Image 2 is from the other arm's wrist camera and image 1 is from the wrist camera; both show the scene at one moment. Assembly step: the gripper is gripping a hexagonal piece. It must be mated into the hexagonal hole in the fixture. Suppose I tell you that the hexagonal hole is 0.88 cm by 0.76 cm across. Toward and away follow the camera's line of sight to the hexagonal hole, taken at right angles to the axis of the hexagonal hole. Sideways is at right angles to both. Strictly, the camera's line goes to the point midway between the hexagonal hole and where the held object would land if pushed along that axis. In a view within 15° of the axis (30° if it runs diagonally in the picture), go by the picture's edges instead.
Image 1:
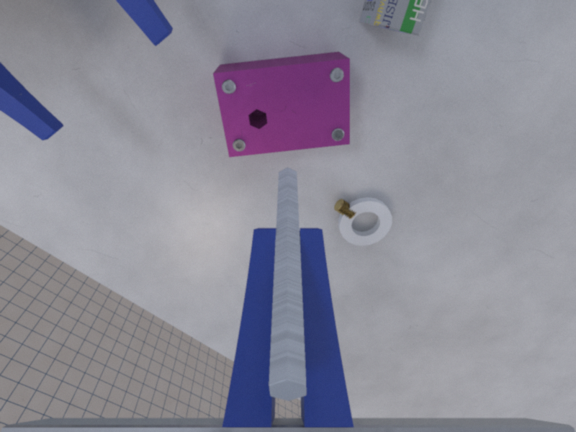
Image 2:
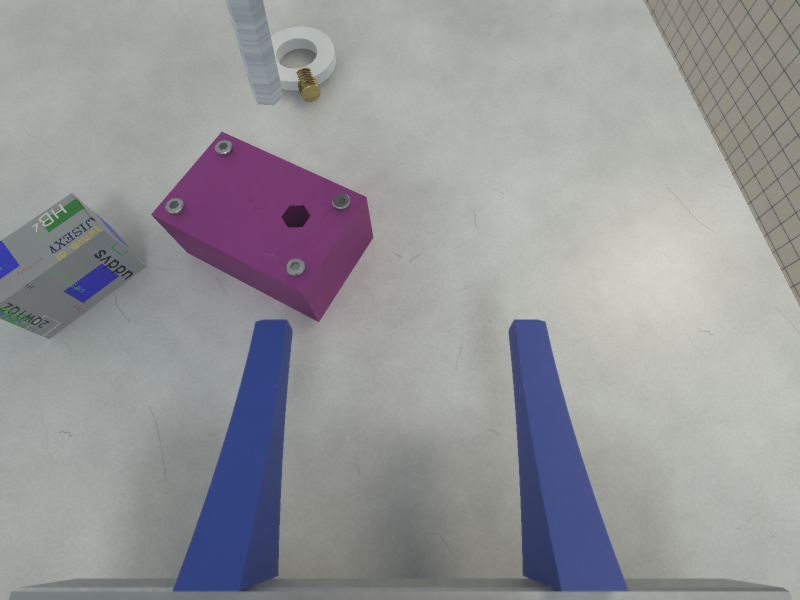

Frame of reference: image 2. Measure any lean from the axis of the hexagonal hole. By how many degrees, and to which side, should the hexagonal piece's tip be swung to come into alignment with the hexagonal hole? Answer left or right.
5.2 degrees, right

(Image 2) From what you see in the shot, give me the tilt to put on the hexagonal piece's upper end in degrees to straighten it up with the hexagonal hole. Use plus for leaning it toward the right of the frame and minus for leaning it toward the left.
-5.2°

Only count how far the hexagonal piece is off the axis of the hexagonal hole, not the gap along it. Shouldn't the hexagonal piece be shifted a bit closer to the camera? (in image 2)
Yes

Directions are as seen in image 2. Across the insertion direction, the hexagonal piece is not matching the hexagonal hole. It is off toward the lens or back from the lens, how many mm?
Back from the lens, 16.9 mm.

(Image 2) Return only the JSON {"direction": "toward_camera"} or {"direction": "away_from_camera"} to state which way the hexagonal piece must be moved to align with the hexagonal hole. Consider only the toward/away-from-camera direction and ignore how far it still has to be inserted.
{"direction": "toward_camera"}
